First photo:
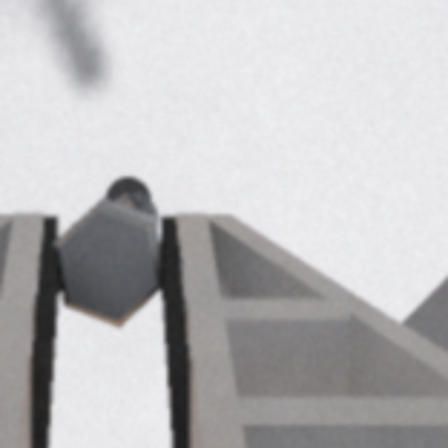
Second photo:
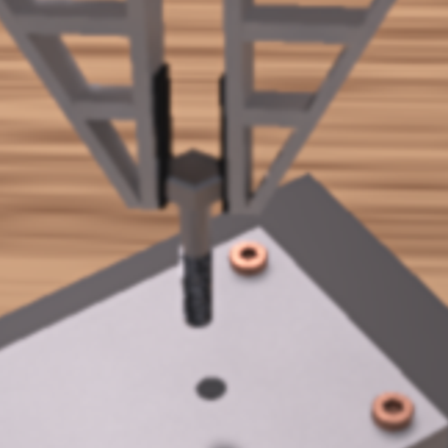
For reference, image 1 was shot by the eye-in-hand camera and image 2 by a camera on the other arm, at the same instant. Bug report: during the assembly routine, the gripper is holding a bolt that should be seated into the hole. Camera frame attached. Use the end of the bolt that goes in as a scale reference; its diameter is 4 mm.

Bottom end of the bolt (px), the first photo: (135, 217)
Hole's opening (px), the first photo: (128, 201)
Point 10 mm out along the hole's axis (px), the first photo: (126, 218)
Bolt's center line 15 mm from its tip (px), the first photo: (121, 242)
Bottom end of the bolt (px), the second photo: (198, 318)
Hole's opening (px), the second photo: (211, 388)
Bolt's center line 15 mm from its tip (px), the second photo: (195, 234)
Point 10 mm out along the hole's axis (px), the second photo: (206, 338)
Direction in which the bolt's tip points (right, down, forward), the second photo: [-0.02, 0.57, 0.82]
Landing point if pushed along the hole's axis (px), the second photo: (205, 391)
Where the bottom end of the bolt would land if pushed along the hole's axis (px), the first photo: (136, 194)
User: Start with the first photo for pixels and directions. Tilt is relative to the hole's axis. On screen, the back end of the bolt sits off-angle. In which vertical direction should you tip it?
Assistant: Down
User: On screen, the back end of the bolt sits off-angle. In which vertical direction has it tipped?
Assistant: Up
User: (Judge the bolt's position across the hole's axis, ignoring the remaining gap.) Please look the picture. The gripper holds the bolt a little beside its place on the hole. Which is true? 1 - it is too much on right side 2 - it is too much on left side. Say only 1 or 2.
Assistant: 1
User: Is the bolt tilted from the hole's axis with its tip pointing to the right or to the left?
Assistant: Right
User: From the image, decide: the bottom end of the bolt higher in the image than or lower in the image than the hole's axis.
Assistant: Higher
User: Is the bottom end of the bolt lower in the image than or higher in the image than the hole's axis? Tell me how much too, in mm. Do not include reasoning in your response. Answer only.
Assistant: Higher, 0.6 mm
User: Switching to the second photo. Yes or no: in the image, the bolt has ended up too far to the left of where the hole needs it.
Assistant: Yes
